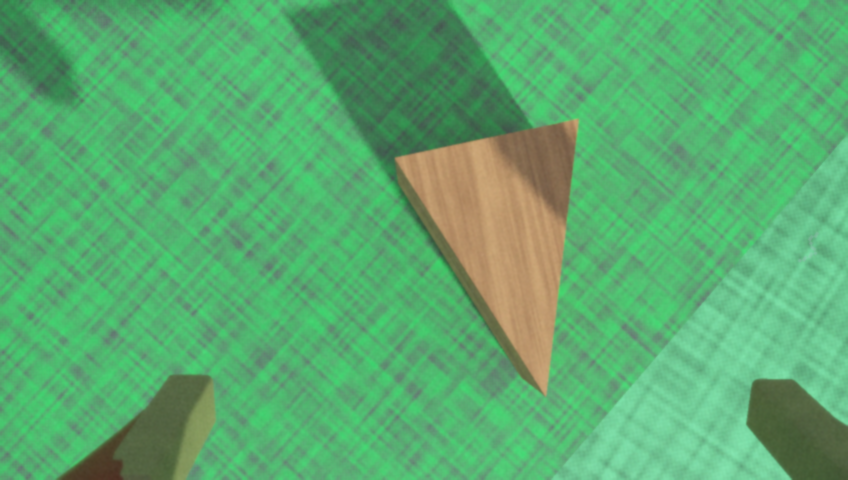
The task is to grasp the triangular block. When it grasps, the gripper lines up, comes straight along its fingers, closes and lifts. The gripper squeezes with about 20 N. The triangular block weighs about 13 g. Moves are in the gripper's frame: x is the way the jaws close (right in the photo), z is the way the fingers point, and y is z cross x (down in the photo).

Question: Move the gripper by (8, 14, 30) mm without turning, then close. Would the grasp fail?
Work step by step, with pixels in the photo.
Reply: Open fingertips: (302, 387) and (709, 390)
Their height above the table: 15 mm
Way in: clear.
The fingers overlap it by 4 mm from their tips.
Width at the pads: 1 mm
Once gripped, the pads press on it about 20° from head-on.
Weight: about 13 g
Center of mass: (496, 230)
The pads can hold that.
Answer: No

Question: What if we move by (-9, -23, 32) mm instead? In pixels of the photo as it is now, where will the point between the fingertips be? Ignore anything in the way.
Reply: (421, 194)
